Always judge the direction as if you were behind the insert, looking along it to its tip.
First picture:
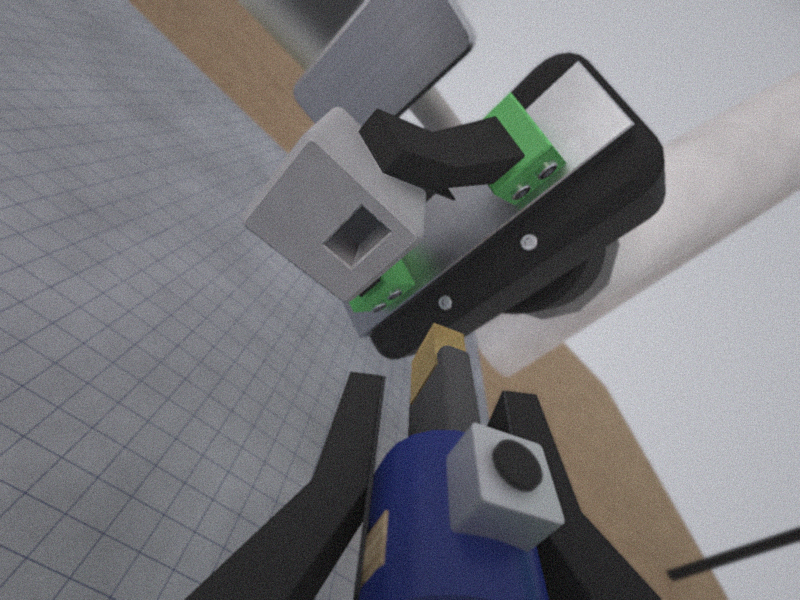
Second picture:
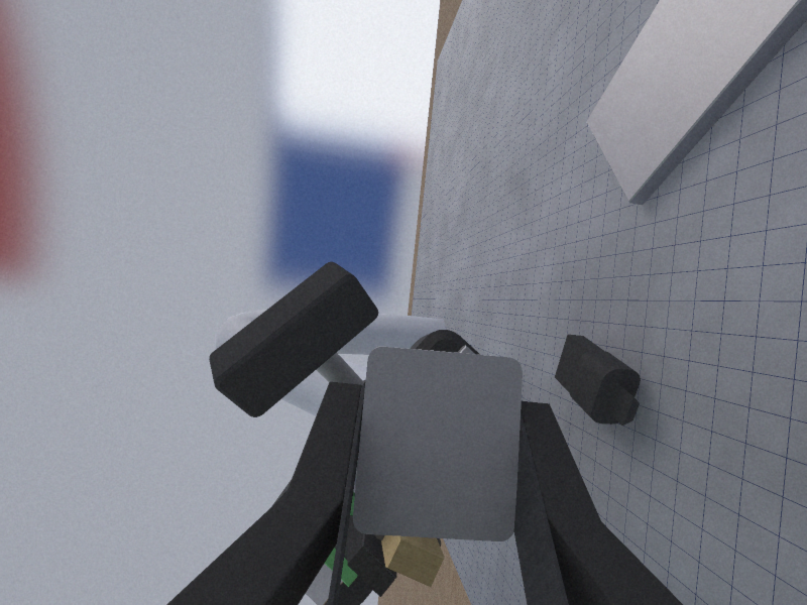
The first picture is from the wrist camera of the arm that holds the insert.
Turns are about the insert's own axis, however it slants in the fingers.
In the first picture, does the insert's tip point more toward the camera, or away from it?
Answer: away

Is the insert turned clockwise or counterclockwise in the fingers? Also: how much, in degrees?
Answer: 16 deg clockwise
